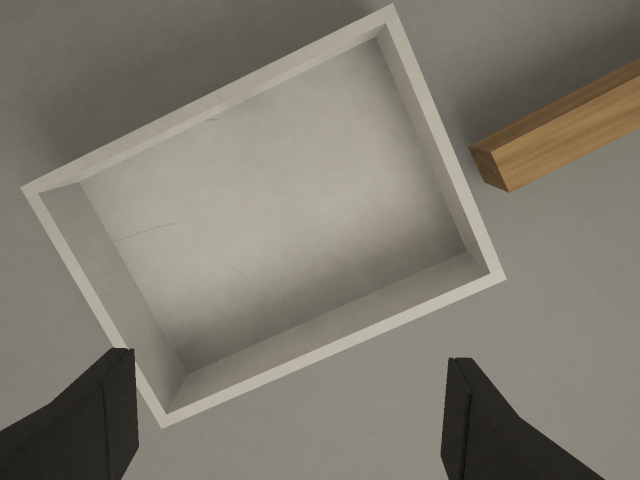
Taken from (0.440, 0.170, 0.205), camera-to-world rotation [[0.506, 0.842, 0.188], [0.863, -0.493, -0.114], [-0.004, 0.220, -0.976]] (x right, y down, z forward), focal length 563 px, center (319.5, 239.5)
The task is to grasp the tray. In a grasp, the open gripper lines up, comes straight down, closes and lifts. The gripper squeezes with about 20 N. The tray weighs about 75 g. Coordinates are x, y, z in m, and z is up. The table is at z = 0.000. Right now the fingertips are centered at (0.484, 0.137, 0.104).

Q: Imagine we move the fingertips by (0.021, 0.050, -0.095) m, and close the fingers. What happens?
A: It's held firmly, and lifts cleanly.

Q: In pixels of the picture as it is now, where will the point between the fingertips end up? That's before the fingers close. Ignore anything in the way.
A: (456, 252)
